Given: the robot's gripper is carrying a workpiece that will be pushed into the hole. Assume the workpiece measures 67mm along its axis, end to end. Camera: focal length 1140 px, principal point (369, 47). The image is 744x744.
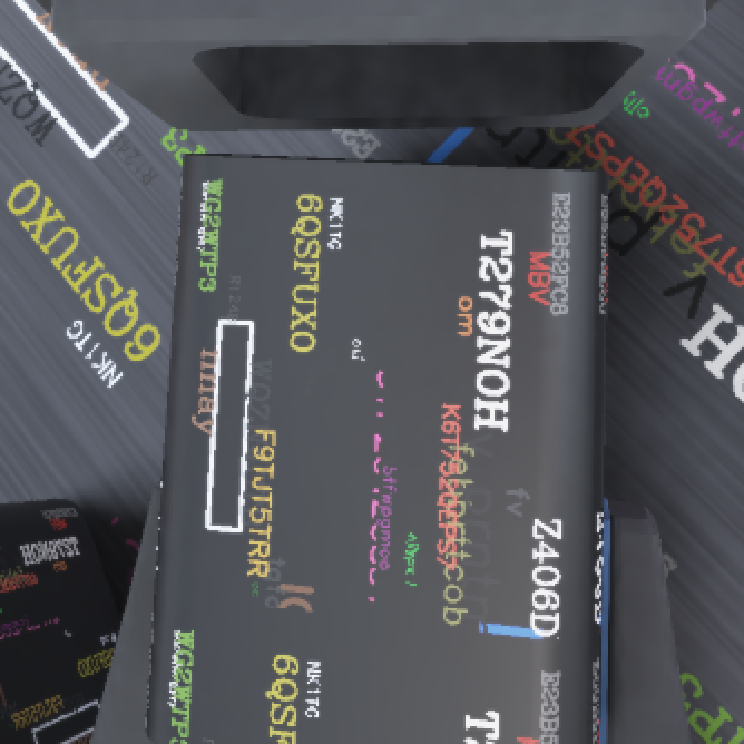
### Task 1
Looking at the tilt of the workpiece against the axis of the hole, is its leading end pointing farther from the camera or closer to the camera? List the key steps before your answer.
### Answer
If it were straight, the workpiece would be seen about 84° from end-on
It's seen about 88° from end-on
Its tail end leans 88 - 84 = 4° farther from the camera, so its leading end points closer to the camera
=> closer
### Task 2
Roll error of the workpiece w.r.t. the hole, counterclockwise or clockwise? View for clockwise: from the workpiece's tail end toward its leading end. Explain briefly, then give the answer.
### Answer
Across its leading end, its midline runs from (232, 160) to (606, 175)
Matched to the hole, that would run from (225, 159) to (603, 175)
So it's rolled about 9° counterclockwise
=> counterclockwise
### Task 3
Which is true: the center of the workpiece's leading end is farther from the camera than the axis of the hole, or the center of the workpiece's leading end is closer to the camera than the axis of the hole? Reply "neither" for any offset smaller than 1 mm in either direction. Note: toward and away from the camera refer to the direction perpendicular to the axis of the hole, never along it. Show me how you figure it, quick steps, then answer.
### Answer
Leading end at (413, 167), hole at (414, 86)
Gap along the axis ≈ 10.1 mm
Pushed straight in, it lands at (412, 95)
Its miss has a component of 8.3 px farther from the camera
Scale that way ≈ 1.3 px/mm
Offset = 8.3 / 1.3 = 6.4 mm
=> farther
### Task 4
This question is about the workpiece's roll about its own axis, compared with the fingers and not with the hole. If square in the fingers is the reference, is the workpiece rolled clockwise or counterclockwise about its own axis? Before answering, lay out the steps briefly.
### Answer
Across its leading end, its midline runs from (232, 160) to (606, 175)
Square in the fingers, that would run from (230, 159) to (606, 175)
So it's rolled about 2° counterclockwise
=> counterclockwise
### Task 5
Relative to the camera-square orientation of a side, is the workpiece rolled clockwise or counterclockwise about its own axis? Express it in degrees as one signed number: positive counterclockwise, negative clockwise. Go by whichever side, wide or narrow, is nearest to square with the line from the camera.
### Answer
9
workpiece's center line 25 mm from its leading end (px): (406, 353)
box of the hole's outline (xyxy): [179, 40, 657, 119]
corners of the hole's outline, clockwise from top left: (179, 46), (657, 40), (583, 115), (244, 119)
